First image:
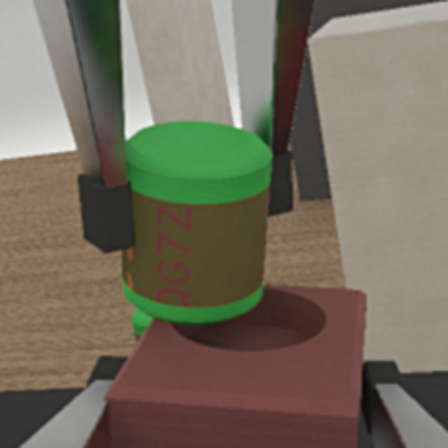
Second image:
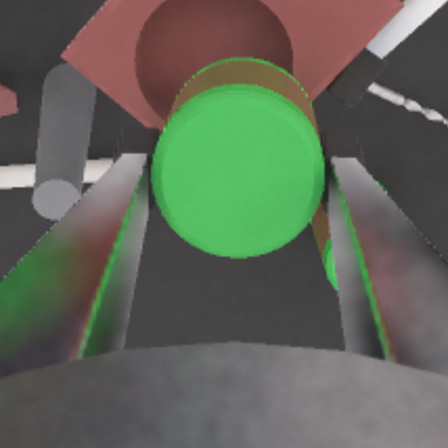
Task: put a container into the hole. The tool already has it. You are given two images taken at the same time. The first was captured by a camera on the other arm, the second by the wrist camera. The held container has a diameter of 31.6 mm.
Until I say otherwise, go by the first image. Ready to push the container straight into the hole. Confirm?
Not yet. Tilt the container's back end 3° left and 6° away from the camera, pivoting on its leading end. Move the container 12.5 mm right and 8.5 mm toward the camera. Then push it straight in.
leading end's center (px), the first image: [192, 294]
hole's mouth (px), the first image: [248, 316]
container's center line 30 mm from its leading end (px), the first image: [196, 170]
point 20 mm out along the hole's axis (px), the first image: [249, 230]
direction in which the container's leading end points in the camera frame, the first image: [-0.06, 0.89, 0.46]
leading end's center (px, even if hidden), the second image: [242, 127]
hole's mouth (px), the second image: [214, 63]
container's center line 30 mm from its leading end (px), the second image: [239, 168]
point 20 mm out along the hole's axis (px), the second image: [207, 94]
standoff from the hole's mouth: 2.0 mm
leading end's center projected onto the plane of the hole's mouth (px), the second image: [243, 124]
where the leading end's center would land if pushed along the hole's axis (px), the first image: [193, 302]
